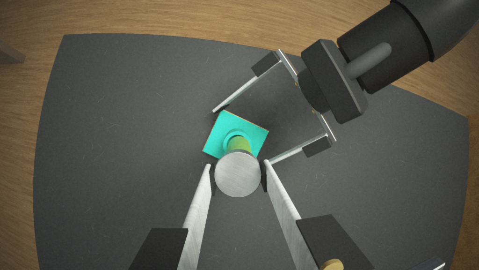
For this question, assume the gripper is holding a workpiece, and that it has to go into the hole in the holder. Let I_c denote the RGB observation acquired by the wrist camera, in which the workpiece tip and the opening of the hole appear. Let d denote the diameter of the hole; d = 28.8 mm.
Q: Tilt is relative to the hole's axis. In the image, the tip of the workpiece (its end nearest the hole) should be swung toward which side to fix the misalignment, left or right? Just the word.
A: left
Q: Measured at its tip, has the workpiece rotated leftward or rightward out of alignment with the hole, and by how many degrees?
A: Rightward, 2°
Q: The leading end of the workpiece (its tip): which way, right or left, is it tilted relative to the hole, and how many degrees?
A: Right, 2°
